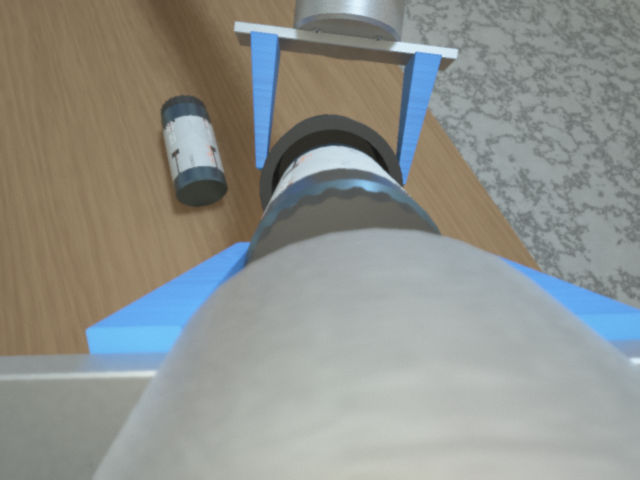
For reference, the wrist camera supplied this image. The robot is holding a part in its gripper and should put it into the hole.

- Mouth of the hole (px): [331, 191]
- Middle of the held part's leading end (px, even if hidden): [333, 199]
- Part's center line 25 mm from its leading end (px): [334, 210]
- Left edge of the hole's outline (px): [271, 191]
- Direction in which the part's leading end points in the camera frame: [0.00, -0.29, 0.96]
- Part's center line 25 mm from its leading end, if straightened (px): [334, 210]
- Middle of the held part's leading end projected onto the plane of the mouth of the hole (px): [332, 196]
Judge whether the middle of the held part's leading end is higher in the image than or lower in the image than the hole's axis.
Lower
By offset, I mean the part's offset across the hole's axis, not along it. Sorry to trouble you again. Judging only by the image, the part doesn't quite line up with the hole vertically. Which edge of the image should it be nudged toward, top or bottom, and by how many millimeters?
Top, 2.7 mm
